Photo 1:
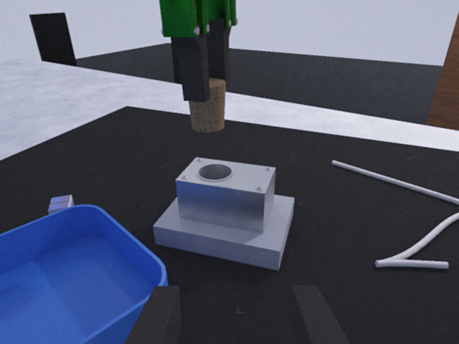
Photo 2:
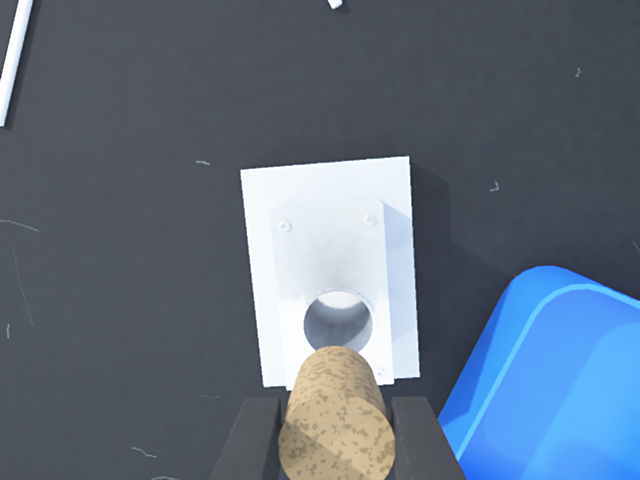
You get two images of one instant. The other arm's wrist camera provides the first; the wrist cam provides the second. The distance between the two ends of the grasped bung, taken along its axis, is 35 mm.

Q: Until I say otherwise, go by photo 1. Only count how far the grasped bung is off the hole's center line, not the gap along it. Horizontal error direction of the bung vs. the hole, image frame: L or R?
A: L
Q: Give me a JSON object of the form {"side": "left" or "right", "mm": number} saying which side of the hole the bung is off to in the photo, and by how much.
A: {"side": "left", "mm": 4}
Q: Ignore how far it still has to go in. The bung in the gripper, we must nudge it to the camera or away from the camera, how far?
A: To the camera, 3 mm.
